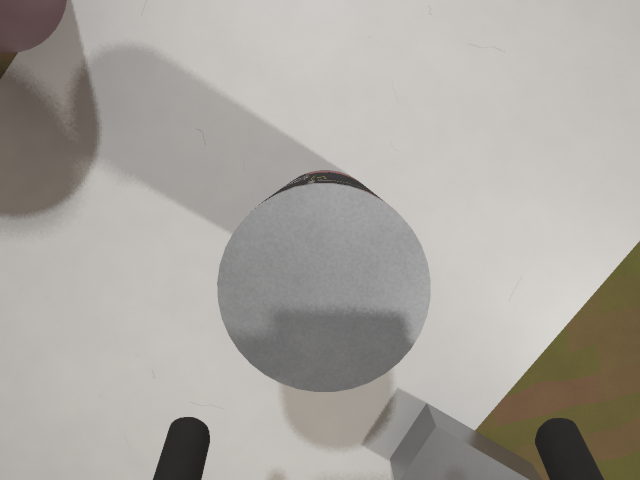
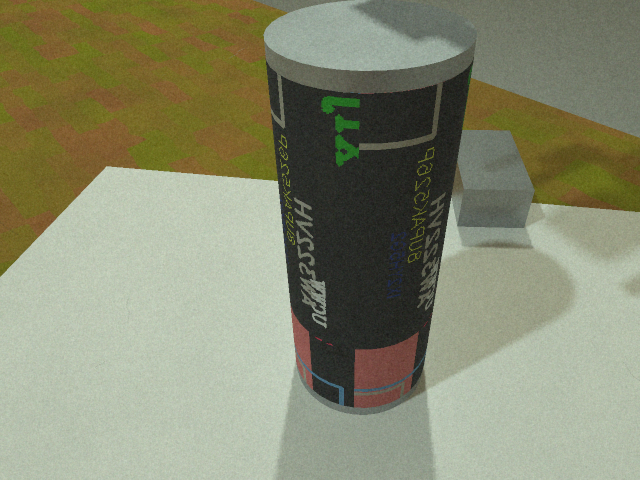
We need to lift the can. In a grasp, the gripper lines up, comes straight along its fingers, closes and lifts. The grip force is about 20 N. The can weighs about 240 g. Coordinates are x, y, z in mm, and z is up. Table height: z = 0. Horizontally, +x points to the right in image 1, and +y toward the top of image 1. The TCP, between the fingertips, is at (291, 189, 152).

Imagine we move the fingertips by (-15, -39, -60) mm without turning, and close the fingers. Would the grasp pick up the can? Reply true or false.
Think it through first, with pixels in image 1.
Open fingertips: (207, 453) and (419, 454)
Their height above the table: 92 mm
Way in: clear.
Between the pads: nothing. They close 38 mm to the side of it.
Answer: false
